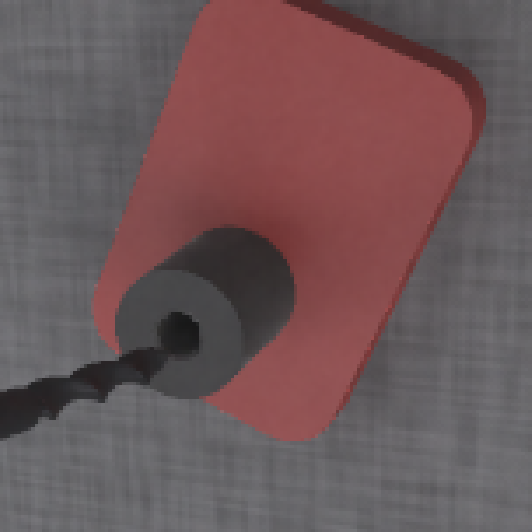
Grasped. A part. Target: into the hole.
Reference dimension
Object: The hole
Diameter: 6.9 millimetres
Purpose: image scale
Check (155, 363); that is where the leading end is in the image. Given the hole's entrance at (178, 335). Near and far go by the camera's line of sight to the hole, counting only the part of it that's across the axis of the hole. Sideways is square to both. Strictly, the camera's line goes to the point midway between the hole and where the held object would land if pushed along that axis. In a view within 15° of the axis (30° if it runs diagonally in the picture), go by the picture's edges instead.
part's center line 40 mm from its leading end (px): (16, 410)
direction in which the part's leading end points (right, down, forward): [0.53, -0.15, 0.84]
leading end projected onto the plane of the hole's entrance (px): (184, 337)
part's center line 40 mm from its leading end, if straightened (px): (21, 478)

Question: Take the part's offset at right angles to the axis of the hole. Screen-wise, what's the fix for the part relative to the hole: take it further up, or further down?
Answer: Take it further up on the screen.

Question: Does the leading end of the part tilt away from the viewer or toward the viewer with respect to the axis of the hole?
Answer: away

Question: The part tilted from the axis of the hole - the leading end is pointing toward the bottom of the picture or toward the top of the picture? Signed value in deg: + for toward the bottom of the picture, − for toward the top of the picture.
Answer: 9

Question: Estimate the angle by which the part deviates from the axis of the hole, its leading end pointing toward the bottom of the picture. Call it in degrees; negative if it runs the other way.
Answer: 9
